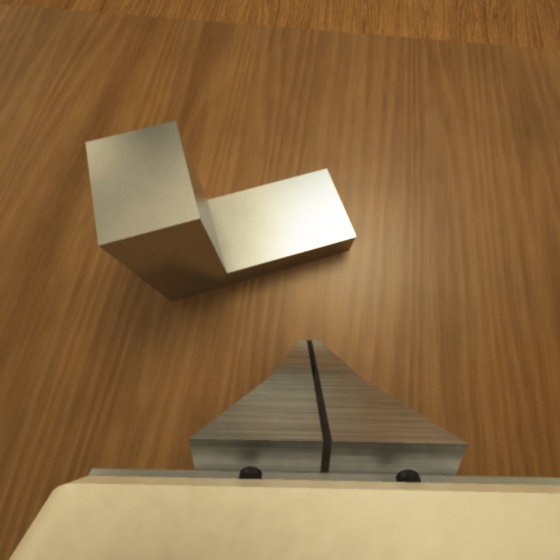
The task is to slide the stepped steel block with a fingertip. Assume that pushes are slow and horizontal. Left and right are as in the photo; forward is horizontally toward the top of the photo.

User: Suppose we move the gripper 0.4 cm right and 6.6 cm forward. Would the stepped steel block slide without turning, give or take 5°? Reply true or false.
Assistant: false
